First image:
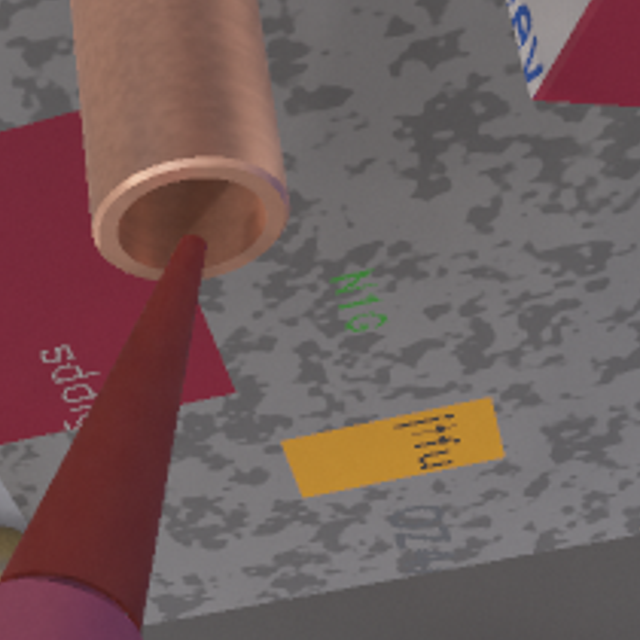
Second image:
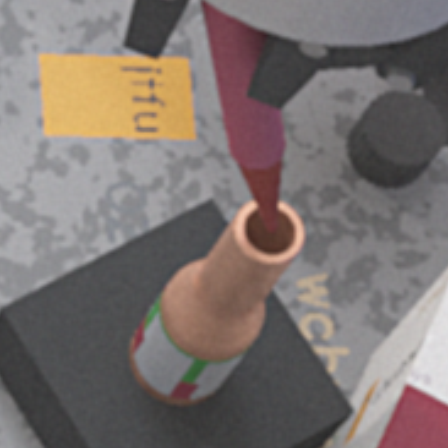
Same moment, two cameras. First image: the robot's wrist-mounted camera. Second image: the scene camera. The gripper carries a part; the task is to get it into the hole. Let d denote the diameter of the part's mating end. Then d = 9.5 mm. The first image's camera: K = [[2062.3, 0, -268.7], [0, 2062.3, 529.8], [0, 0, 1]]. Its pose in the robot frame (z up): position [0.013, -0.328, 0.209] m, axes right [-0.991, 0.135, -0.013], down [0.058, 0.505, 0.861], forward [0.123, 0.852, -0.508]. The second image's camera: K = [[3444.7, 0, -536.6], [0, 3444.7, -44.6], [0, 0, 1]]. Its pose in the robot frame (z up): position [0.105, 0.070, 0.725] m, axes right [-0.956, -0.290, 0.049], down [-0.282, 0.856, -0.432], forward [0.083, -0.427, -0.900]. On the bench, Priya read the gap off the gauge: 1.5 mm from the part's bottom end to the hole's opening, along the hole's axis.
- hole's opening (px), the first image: (191, 225)
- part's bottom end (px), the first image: (193, 243)
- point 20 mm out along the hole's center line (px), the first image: (222, 467)
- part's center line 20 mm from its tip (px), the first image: (115, 471)
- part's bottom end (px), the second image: (272, 227)
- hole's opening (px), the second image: (270, 230)
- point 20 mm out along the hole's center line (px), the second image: (297, 191)
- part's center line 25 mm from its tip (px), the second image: (260, 163)
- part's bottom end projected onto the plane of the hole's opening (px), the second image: (269, 230)
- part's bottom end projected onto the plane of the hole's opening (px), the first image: (191, 226)

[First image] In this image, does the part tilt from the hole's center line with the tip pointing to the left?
no

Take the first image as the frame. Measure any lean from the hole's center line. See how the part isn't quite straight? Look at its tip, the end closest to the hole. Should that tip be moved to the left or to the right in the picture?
Left

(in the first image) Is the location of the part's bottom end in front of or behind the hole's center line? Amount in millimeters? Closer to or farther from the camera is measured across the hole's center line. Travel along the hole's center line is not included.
0 mm

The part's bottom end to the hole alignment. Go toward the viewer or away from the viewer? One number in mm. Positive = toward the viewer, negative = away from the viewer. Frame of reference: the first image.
0

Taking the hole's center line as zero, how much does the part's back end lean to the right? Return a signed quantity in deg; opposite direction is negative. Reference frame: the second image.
-19

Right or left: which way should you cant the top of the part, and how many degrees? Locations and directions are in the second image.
Right, 19 degrees

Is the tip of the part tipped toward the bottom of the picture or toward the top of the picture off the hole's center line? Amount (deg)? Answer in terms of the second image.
8° down

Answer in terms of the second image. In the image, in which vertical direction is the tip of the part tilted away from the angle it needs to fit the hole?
Down
